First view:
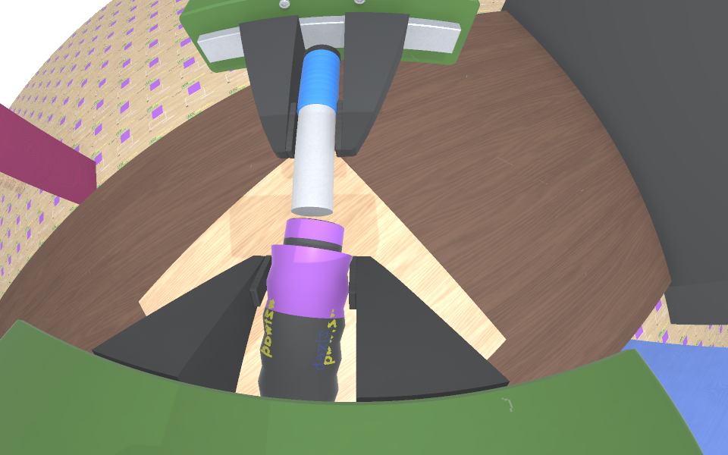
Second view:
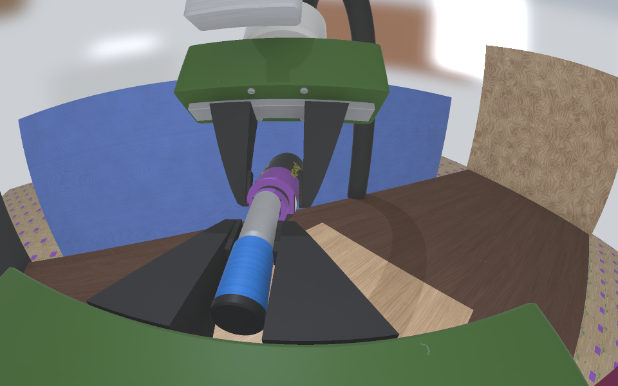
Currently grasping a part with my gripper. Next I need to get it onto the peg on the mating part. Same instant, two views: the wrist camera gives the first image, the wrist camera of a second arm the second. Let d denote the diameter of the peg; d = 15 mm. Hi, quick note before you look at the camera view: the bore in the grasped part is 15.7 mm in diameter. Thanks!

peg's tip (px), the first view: [312, 211]
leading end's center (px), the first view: [315, 224]
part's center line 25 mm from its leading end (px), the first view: [307, 291]
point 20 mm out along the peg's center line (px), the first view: [310, 268]
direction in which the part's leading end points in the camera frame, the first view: [0.11, -0.98, 0.20]
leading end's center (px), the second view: [267, 211]
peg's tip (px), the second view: [266, 203]
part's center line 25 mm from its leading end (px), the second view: [276, 191]
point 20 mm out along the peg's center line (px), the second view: [271, 188]
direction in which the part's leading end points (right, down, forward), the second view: [-0.09, 0.43, -0.90]
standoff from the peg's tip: 3.5 mm
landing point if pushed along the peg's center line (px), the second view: [266, 214]
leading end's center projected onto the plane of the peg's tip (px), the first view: [315, 215]
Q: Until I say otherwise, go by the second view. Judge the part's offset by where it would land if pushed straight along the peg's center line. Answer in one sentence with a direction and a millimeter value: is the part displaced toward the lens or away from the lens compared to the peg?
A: It is displaced 6.3 mm away from the lens.
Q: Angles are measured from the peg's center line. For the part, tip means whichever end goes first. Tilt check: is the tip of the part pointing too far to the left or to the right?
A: left
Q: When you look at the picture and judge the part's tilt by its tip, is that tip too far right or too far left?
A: The tip is too far left.
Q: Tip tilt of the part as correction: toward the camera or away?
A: As correction, the tip should be tilted 3° toward the camera.
